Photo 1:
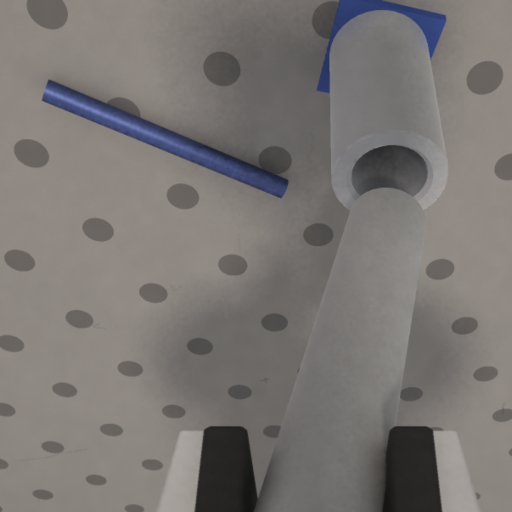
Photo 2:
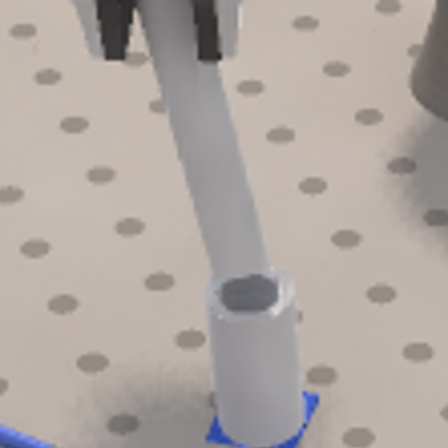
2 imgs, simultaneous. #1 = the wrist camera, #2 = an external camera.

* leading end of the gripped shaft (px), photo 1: [387, 222]
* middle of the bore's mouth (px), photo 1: [389, 179]
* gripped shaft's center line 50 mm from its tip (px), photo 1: [344, 401]
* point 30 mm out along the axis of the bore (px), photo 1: [400, 293]
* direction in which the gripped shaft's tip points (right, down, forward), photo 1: [0.19, -0.62, 0.76]
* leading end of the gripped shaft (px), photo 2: [241, 264]
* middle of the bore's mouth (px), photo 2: [248, 290]
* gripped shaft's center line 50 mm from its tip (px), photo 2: [187, 72]
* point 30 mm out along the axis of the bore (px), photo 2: [238, 194]
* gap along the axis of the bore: 10 mm
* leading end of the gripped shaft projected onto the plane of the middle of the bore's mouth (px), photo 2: [244, 296]
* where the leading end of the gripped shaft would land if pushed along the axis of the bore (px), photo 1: [384, 187]
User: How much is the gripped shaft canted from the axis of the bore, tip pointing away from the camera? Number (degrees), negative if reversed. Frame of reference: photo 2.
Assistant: -15
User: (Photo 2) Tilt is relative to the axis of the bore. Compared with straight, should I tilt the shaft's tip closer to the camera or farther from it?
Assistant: Farther from the camera.
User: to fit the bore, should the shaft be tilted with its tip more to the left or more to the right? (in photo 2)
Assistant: left
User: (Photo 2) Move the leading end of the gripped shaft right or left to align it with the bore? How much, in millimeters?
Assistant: right, 1 mm
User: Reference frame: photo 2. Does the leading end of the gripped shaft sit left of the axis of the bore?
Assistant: yes
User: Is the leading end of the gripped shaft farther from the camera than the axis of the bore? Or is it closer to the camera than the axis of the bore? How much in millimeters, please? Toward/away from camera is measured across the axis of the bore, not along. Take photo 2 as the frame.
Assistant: closer, 2 mm
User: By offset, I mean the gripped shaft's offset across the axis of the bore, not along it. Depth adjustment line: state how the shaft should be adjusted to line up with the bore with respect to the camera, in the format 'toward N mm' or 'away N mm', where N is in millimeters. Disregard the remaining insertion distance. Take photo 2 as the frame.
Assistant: away 2 mm
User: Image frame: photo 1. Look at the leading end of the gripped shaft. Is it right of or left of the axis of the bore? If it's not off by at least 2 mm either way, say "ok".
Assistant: ok
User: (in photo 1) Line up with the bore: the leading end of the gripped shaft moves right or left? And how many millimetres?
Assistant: right, 1 mm
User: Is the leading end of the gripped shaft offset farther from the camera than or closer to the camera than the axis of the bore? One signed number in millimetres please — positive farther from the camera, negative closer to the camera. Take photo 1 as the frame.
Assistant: 2
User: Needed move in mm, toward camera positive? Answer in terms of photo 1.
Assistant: 2 mm
